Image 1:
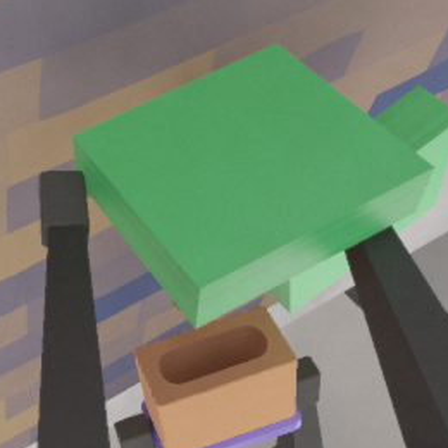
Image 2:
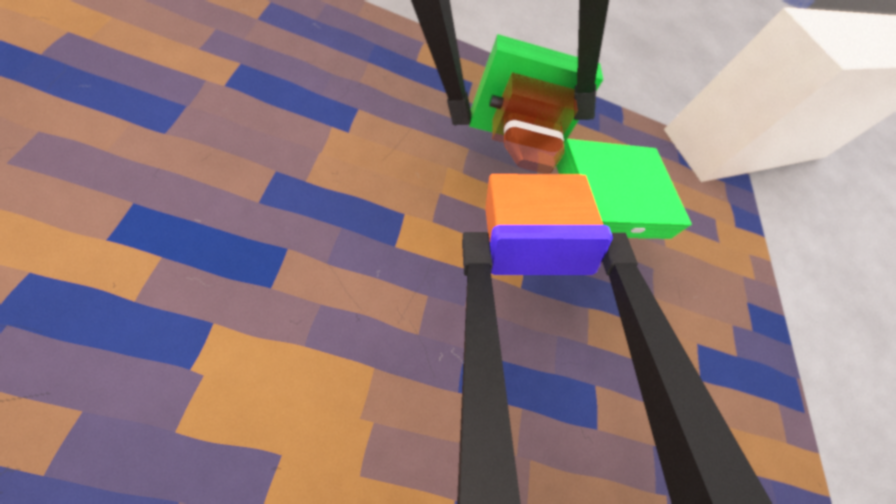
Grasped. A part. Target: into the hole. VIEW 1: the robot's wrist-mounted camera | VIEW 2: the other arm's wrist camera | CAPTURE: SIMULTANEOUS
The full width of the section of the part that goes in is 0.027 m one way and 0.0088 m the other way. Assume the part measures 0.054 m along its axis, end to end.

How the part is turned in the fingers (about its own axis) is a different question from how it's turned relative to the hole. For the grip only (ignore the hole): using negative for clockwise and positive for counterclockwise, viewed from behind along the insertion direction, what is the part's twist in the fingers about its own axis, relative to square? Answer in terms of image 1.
26°

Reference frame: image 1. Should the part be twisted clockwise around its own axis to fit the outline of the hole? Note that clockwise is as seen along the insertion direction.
yes

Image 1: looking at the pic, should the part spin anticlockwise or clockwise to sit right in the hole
clockwise

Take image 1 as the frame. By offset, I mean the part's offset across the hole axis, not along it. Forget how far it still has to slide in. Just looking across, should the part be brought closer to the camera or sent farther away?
closer

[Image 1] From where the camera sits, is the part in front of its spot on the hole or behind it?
behind

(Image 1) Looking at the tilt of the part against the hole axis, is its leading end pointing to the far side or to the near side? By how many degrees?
far side, 4°

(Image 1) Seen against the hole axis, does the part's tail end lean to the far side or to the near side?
near side

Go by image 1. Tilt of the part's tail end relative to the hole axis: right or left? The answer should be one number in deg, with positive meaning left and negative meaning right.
-7

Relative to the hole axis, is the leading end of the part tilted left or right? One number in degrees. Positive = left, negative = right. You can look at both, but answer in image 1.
7
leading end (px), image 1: (219,306)
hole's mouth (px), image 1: (212,354)
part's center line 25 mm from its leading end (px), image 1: (229,244)
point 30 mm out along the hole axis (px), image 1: (205,281)
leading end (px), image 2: (535,166)
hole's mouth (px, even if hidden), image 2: (534,192)
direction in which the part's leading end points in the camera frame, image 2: [-0.07, 0.82, -0.57]
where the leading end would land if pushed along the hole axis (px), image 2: (542,194)
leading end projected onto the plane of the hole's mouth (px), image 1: (223,347)
